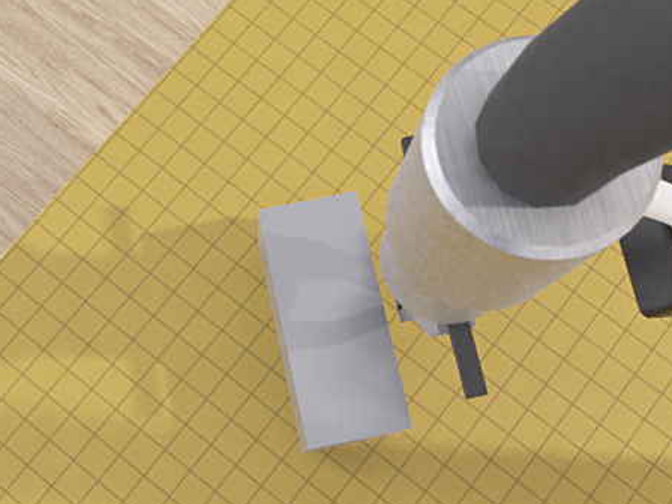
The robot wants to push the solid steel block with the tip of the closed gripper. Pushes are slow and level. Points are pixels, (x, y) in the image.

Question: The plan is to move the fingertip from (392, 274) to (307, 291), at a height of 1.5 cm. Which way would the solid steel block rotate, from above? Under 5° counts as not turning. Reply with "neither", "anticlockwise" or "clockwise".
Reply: anticlockwise
